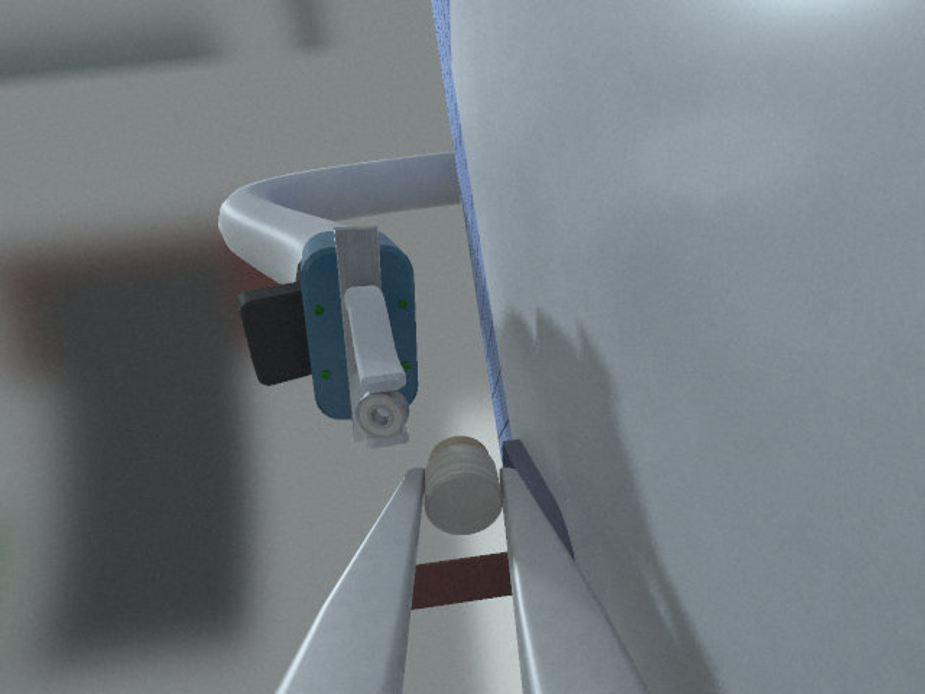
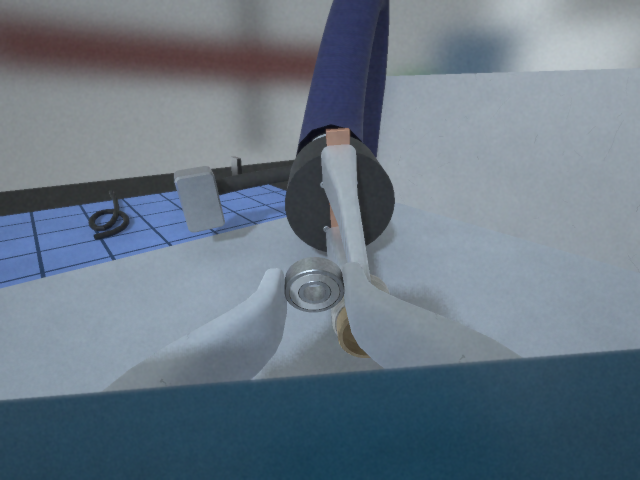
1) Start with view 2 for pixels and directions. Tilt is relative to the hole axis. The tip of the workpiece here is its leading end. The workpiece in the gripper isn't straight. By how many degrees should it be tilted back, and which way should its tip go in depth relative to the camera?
12°, tip away from the camera

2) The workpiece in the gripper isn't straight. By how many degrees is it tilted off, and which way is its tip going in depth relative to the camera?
12°, tip toward the camera

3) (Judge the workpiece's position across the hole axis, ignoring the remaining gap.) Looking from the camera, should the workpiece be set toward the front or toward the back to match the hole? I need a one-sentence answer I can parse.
It should be set toward the back.

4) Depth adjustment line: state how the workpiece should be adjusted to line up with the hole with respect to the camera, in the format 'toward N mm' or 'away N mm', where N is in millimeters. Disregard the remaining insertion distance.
away 29 mm

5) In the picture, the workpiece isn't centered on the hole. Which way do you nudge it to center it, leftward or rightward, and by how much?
Rightward, 16 mm

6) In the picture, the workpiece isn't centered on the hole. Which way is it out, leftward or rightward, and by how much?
Leftward, 16 mm
